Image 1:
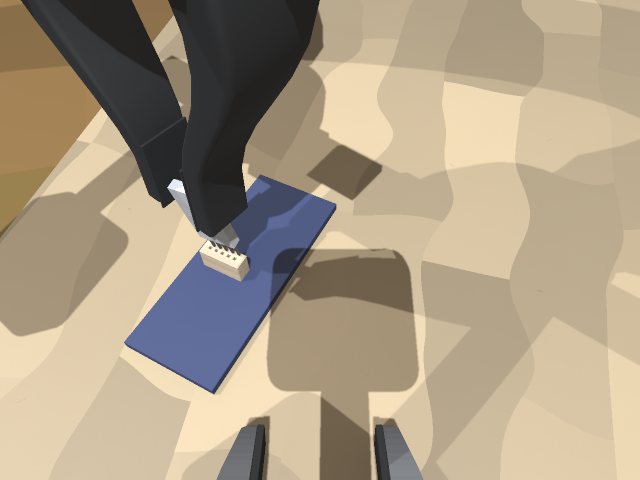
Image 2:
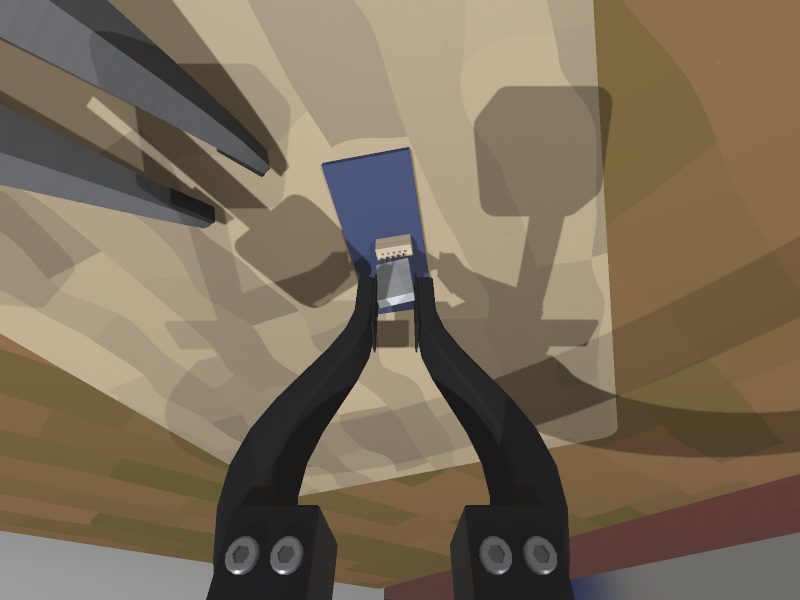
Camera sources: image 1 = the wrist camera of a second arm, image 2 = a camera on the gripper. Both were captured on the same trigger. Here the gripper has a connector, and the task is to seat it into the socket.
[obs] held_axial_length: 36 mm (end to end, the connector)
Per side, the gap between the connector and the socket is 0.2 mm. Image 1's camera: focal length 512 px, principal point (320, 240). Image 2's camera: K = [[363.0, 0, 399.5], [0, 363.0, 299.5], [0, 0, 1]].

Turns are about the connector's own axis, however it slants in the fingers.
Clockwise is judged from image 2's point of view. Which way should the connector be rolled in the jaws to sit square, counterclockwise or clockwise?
Clockwise

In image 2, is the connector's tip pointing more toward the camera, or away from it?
Away

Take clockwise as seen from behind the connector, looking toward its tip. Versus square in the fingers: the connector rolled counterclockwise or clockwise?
Counterclockwise

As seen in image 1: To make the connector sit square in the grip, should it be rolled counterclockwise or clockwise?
Clockwise

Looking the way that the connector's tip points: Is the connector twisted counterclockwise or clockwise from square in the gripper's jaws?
Counterclockwise
